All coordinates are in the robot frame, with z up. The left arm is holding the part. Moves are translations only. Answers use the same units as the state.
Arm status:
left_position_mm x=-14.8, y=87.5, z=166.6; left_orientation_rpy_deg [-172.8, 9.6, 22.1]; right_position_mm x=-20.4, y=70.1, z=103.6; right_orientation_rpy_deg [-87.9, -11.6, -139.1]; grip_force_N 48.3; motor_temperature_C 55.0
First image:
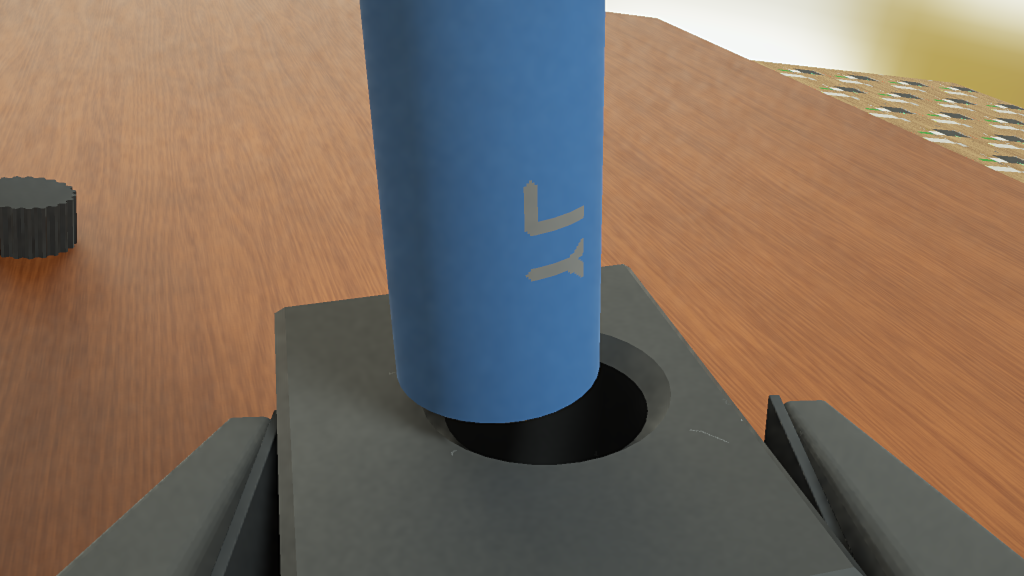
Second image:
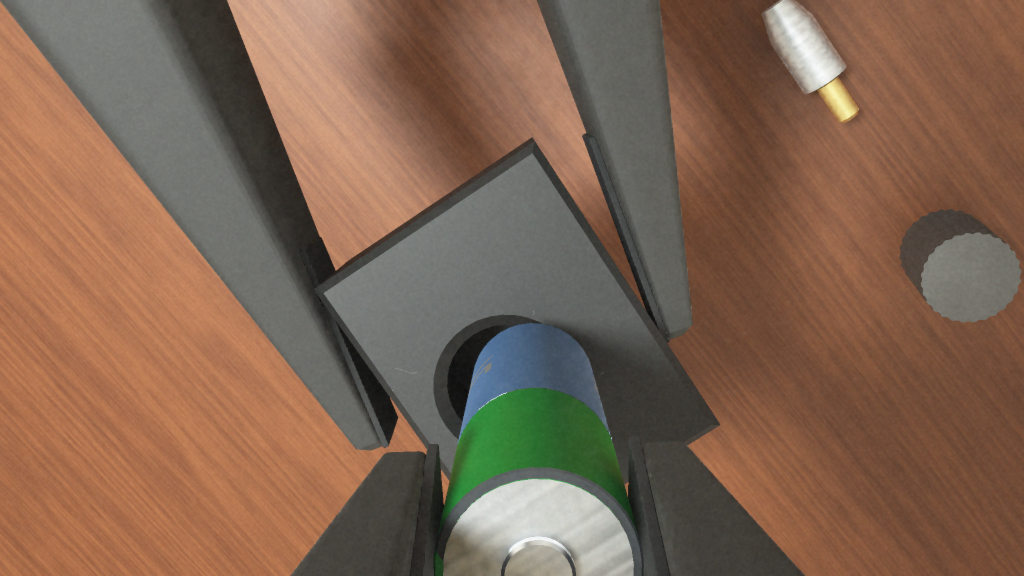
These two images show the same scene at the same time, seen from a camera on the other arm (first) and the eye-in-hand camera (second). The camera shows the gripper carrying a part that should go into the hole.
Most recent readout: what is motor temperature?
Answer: 55.0 C
